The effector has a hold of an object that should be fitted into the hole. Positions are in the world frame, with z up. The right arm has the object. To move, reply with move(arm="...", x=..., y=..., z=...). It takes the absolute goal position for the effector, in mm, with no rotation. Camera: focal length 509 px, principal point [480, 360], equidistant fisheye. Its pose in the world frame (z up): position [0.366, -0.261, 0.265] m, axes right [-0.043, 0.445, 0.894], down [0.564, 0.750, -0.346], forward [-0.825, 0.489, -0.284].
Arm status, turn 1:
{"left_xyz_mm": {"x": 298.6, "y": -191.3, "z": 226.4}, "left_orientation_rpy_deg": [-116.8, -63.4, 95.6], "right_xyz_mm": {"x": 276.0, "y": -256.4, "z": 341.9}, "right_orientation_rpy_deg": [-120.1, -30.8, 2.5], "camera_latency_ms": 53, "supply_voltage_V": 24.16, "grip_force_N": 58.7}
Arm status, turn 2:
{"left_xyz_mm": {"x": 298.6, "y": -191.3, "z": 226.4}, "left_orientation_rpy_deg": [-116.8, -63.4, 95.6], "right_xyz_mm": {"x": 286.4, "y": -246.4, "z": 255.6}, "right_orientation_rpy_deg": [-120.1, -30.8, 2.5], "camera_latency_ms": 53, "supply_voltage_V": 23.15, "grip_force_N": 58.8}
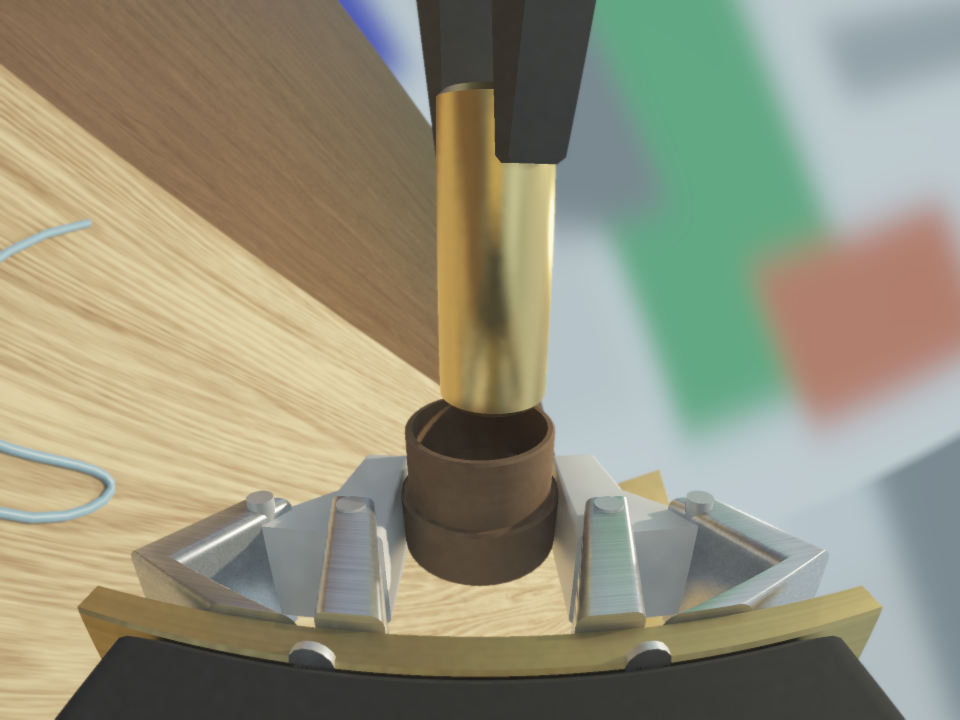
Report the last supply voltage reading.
23.15 V

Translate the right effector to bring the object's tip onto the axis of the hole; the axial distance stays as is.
move(arm="right", x=292.3, y=-248.5, z=254.4)

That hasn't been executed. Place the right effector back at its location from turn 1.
move(arm="right", x=276.0, y=-256.4, z=341.9)

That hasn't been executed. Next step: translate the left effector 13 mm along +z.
move(arm="left", x=298.6, y=-191.3, z=239.4)
